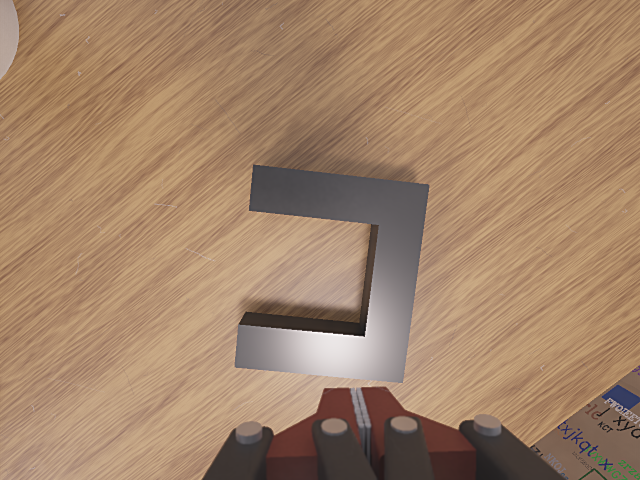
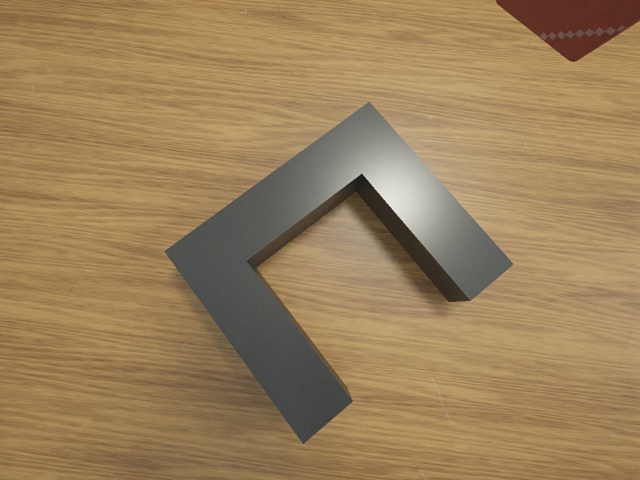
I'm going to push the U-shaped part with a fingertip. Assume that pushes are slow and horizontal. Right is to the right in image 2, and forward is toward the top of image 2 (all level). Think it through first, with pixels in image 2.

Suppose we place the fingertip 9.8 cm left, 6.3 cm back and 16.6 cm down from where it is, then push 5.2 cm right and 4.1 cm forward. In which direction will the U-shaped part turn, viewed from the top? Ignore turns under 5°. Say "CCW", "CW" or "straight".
Center of mass: [325, 246]
Path: [146, 385] to [258, 298]
The line of the push goes through the center of mass.
That leaves almost no lever to turn it.
Answer: straight
